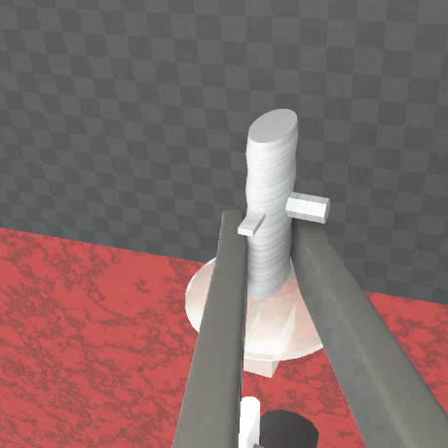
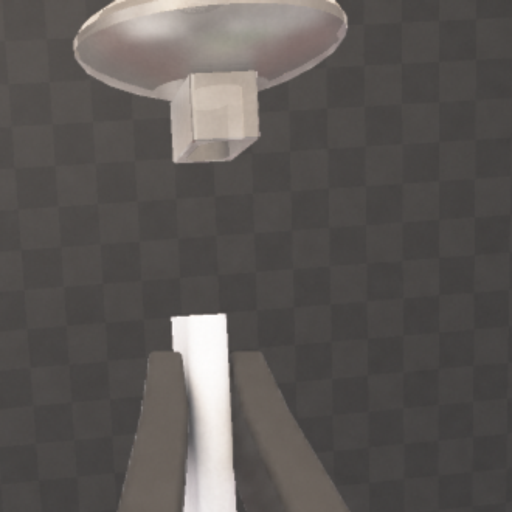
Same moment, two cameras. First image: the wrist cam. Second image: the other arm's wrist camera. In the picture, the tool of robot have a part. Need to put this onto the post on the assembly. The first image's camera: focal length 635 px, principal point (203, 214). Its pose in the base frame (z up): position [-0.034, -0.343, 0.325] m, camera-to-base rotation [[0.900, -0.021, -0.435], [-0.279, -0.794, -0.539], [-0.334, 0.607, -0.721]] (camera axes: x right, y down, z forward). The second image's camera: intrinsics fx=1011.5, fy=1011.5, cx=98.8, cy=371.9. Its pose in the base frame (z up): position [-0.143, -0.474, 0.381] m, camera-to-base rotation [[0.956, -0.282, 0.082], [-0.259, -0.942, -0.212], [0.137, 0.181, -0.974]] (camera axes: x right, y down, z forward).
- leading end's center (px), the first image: (265, 347)
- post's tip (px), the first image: (243, 418)
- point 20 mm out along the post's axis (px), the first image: (244, 371)
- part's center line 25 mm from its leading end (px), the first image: (268, 279)
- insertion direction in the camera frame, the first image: [0.03, 0.86, 0.52]
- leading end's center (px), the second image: (214, 151)
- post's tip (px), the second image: (197, 315)
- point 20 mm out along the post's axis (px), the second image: (191, 196)
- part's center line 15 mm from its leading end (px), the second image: (209, 63)
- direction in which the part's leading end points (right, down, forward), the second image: [0.06, 1.00, 0.05]
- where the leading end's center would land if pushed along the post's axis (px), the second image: (222, 314)
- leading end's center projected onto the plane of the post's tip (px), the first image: (263, 412)
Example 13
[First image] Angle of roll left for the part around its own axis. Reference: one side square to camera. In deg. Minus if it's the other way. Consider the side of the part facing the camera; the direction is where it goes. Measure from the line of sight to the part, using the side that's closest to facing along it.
17
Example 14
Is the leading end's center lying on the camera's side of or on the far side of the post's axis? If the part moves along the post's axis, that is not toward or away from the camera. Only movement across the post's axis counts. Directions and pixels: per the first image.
far side
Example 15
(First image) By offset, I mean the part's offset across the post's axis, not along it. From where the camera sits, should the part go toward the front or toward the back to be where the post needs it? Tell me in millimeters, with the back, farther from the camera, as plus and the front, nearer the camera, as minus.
-2 mm
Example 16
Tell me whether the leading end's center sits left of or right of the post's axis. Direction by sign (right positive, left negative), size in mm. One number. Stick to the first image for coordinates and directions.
6
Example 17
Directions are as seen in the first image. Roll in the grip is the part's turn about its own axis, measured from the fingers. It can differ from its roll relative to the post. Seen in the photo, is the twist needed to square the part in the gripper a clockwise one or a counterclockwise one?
It's a counterclockwise twist.
